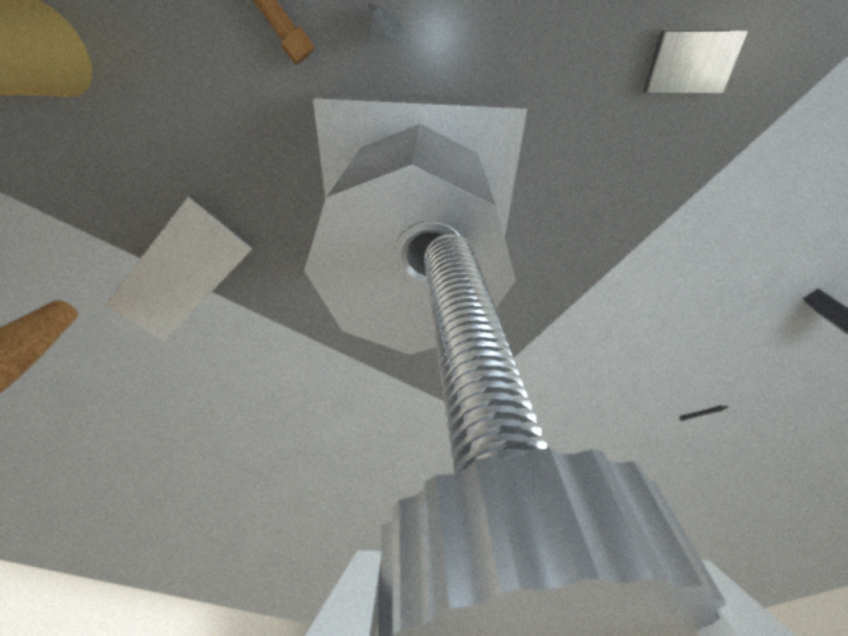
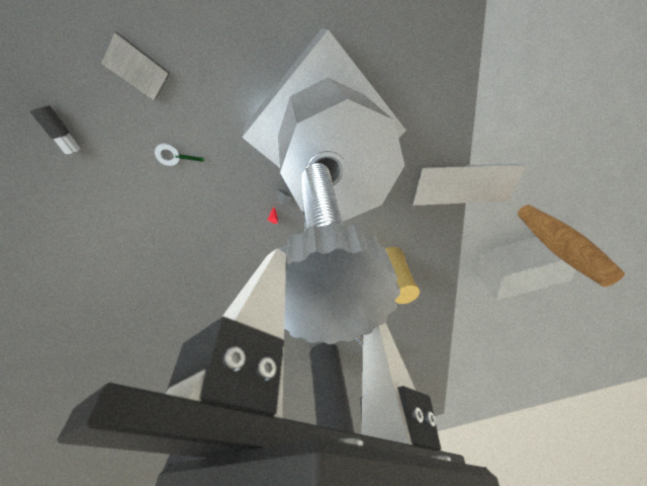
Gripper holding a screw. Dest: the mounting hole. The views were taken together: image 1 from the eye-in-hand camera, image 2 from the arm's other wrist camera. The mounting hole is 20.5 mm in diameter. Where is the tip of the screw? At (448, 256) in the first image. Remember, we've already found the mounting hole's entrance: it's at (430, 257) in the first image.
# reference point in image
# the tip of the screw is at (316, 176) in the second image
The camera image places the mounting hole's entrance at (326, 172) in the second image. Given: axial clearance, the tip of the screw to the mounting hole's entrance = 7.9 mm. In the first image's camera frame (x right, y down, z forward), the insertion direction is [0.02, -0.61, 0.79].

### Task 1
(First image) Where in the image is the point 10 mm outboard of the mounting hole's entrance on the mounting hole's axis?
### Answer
(430, 268)
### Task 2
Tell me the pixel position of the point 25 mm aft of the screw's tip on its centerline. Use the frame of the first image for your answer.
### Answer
(457, 289)
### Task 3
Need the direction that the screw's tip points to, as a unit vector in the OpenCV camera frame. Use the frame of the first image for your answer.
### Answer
[-0.07, -0.60, 0.79]
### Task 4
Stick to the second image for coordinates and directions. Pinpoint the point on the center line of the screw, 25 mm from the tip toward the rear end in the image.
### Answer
(318, 191)
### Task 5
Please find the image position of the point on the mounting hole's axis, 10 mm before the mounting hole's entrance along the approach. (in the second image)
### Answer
(328, 178)
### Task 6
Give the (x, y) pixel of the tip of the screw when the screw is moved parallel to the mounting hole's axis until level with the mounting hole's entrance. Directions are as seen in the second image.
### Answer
(314, 171)
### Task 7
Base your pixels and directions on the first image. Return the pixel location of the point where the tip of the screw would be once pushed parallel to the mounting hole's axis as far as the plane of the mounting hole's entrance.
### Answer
(448, 247)
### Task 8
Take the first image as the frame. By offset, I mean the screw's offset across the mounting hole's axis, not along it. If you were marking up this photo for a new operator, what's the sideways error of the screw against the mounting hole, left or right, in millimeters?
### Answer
Right, 8 mm
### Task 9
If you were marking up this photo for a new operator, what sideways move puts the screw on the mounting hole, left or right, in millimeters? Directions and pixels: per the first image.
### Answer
Left, 8 mm
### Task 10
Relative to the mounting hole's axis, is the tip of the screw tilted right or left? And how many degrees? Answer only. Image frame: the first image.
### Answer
5° left
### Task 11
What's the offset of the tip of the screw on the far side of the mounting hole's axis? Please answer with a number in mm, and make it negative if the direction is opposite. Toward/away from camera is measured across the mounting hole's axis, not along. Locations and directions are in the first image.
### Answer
-4
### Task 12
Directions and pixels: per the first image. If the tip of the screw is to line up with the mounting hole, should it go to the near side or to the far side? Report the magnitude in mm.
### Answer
4 mm to the far side
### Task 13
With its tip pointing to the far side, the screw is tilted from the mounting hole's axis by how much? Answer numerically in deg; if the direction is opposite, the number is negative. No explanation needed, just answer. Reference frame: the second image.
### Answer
4
